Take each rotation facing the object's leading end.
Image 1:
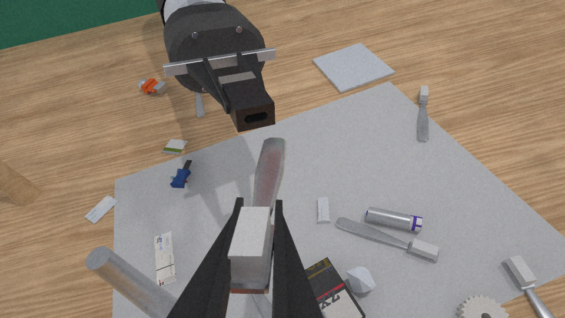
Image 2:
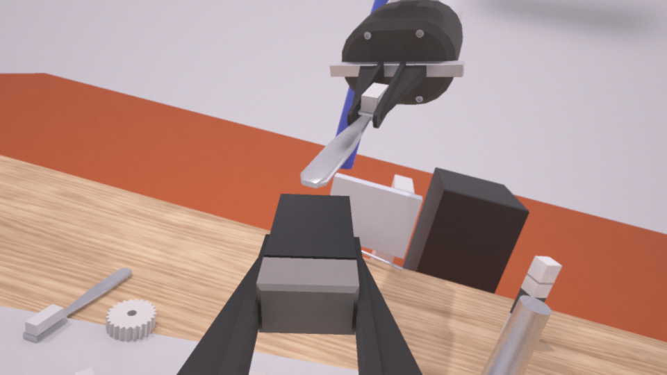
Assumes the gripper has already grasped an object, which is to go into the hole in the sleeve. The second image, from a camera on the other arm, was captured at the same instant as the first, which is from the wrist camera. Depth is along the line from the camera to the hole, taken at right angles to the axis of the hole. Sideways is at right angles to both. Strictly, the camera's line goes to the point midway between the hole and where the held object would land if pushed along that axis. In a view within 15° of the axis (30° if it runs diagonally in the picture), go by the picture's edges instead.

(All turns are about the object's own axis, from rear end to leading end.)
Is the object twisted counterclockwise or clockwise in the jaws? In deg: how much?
6.8° clockwise
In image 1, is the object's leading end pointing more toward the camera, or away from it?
Away
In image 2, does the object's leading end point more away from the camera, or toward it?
Toward
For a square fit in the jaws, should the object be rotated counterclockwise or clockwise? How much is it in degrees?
6.8° counterclockwise
